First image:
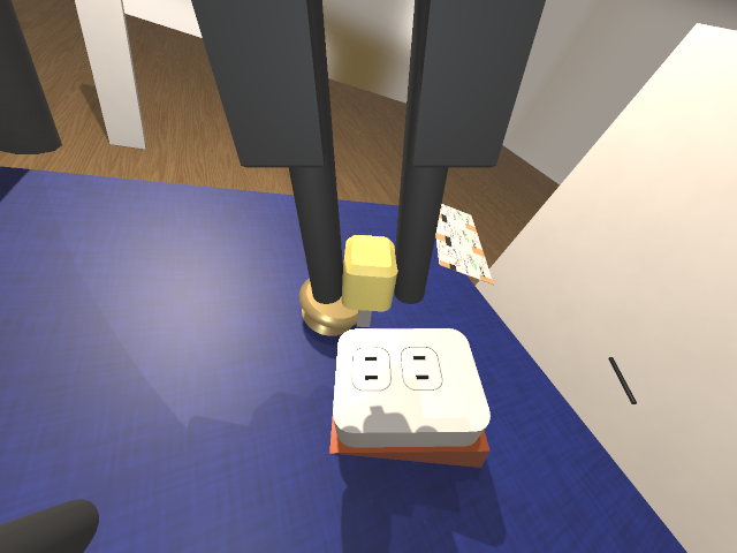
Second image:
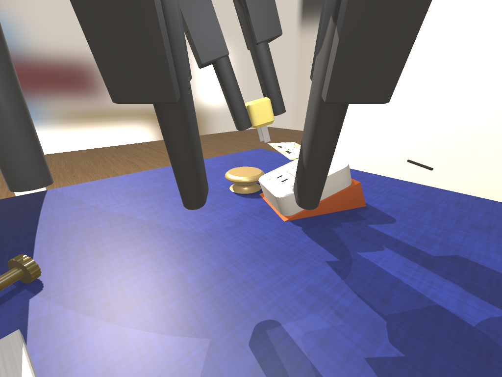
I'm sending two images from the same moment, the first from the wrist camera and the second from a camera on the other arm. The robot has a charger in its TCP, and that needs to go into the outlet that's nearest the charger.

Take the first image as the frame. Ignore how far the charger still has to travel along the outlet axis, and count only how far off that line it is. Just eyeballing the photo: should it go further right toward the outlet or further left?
It should go further right.

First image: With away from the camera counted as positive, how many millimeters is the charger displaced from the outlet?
2 mm

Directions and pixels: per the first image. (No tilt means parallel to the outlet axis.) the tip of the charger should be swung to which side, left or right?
right

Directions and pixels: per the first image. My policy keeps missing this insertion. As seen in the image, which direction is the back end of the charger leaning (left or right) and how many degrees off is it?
Right, 5 degrees

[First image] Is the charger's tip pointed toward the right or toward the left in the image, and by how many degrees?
Toward the left, 5°

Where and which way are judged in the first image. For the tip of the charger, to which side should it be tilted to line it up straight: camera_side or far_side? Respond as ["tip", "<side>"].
["tip", "far_side"]

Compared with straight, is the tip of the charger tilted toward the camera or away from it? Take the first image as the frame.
The tip is tilted 5° toward the camera.
